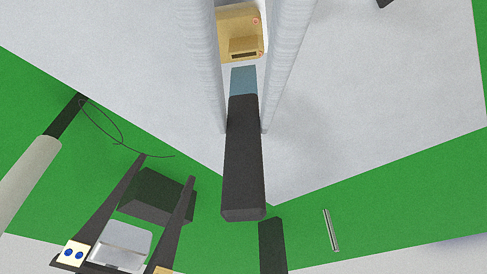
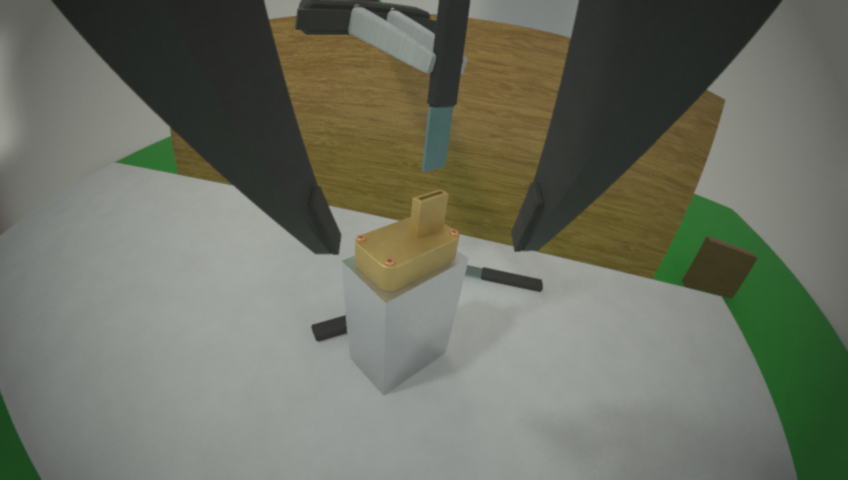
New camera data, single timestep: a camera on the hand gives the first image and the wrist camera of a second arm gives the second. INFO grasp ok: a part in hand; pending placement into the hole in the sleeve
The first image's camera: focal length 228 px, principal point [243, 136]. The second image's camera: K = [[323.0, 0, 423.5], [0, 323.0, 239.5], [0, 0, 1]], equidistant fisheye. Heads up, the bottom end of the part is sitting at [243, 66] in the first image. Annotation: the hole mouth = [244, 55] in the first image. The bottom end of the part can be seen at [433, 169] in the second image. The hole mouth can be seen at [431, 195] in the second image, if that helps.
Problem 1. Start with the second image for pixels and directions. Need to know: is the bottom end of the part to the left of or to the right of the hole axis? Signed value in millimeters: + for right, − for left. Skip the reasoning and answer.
0

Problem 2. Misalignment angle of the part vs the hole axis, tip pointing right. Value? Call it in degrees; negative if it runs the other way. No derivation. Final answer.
0

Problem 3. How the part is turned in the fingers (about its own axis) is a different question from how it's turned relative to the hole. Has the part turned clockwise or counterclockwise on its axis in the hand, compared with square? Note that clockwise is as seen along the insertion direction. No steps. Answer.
counterclockwise
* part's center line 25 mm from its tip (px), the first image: [243, 83]
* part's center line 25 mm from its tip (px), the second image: [438, 133]
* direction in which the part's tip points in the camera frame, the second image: [-0.10, 0.83, 0.55]
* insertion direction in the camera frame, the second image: [-0.10, 0.83, 0.55]
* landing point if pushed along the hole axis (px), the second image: [430, 195]
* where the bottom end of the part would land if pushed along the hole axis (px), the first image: [243, 54]
